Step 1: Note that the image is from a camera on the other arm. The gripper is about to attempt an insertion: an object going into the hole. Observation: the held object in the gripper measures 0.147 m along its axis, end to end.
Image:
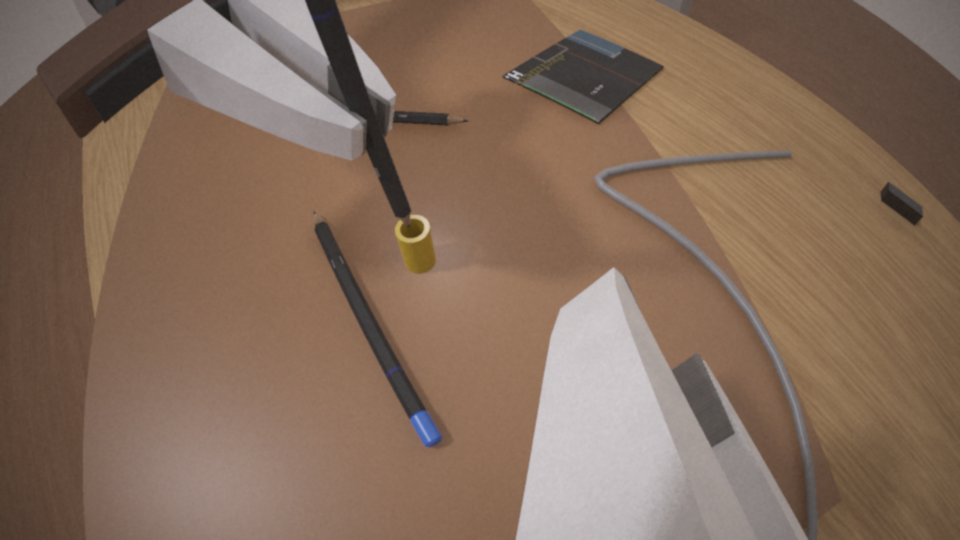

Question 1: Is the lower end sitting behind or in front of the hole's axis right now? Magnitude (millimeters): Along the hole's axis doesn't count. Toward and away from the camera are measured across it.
In front, 4 mm

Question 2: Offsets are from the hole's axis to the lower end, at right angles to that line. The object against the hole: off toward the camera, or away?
toward the camera
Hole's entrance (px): (412, 228)
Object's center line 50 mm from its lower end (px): (379, 153)

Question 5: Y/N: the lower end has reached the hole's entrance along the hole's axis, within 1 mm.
No
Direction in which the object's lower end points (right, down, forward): [0.08, 0.43, 0.90]
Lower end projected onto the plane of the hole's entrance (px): (411, 235)
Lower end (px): (409, 226)
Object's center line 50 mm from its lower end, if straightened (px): (388, 143)
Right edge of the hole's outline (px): (424, 225)

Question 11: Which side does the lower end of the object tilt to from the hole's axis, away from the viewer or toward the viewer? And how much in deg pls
Away, 5 degrees

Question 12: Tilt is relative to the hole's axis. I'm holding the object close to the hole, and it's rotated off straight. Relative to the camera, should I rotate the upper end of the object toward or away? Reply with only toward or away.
away

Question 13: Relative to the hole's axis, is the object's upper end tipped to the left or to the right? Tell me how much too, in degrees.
Left, 5 degrees

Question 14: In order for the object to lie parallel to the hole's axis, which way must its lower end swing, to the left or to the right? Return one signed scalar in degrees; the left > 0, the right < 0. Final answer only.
5
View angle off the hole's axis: 39 degrees
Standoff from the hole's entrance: 7 mm
